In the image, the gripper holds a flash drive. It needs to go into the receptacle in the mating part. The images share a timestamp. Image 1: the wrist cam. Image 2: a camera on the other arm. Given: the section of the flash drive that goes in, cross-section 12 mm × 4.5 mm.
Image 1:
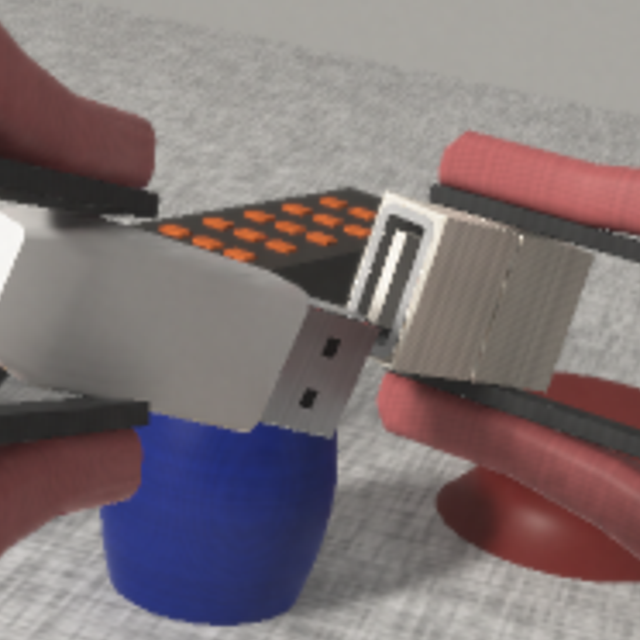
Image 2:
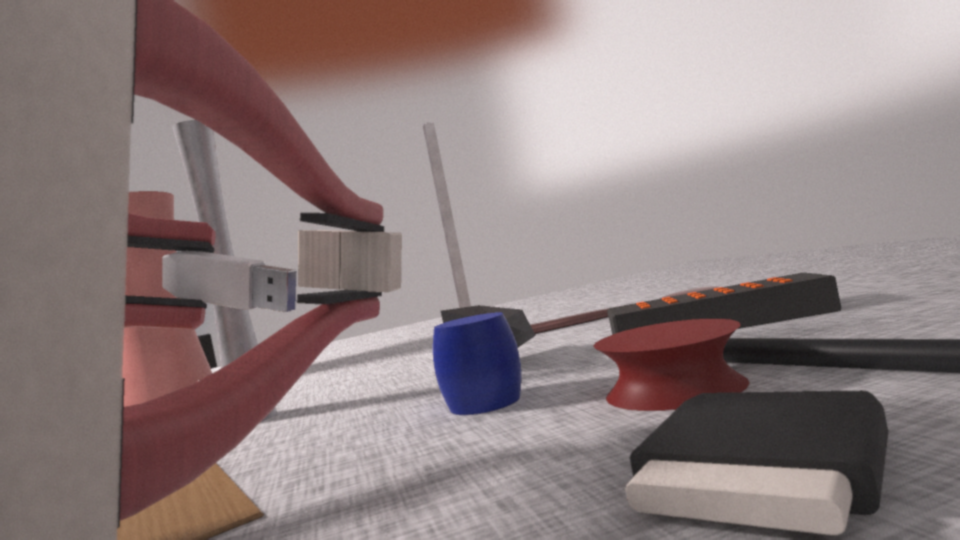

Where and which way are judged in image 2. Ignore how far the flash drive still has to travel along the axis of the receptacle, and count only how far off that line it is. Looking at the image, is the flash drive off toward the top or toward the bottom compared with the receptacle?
It's off toward the bottom of the image.
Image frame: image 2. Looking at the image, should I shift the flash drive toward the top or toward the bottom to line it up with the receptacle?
Shift it toward the top of the image.
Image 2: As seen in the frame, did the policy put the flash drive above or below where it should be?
Below
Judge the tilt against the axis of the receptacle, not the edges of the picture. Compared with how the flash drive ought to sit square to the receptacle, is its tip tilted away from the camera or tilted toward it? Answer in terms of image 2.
Toward it
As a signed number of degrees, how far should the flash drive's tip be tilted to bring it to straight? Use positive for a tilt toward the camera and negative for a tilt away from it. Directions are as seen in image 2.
-2°
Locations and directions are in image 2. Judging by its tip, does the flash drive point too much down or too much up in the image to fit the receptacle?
down
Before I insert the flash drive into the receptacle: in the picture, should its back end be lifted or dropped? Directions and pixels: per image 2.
Dropped
